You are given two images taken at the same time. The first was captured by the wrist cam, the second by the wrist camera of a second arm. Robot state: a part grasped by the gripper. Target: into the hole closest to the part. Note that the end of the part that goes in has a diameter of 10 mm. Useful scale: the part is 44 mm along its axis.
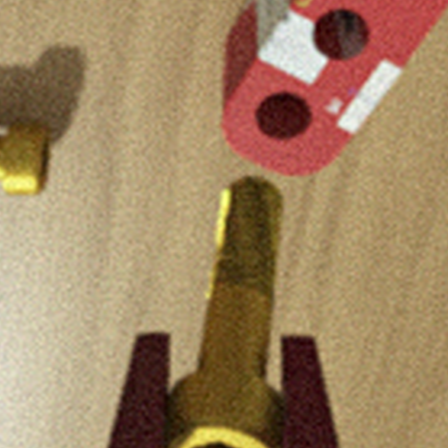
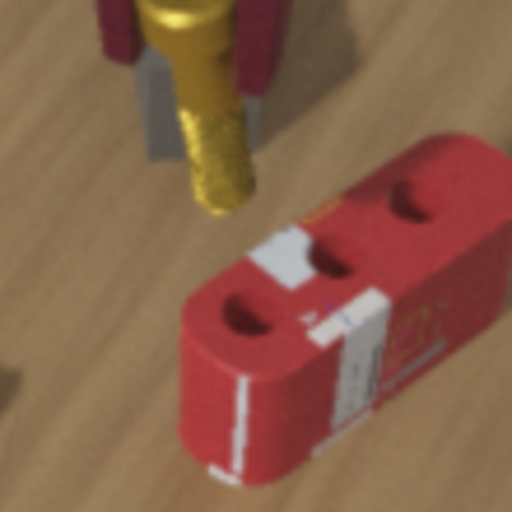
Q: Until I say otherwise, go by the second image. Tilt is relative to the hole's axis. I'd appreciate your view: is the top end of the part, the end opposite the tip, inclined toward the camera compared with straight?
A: Yes
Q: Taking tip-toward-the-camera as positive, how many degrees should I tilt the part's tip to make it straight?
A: 8 degrees
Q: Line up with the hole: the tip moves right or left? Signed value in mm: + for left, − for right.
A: -5.5
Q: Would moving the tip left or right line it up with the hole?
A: right
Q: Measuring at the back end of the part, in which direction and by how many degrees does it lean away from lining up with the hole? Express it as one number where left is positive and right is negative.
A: +9°
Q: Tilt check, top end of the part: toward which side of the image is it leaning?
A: Left
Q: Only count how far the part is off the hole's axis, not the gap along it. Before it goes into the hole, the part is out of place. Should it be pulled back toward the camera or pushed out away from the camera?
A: Pulled back
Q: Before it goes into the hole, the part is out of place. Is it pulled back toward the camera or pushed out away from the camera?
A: Pushed out
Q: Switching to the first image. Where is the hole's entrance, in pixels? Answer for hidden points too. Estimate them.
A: (283, 116)
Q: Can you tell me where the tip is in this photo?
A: (254, 195)
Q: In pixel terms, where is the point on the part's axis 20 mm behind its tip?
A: (241, 298)
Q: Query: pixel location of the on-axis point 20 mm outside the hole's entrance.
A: (288, 181)
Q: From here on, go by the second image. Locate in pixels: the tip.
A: (225, 189)
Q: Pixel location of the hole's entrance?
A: (252, 312)
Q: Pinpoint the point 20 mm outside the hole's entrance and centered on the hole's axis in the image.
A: (258, 223)
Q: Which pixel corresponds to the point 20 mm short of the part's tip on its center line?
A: (210, 100)
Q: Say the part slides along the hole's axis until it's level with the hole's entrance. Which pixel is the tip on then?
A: (220, 301)
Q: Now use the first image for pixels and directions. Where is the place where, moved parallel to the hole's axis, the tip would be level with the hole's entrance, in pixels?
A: (252, 113)
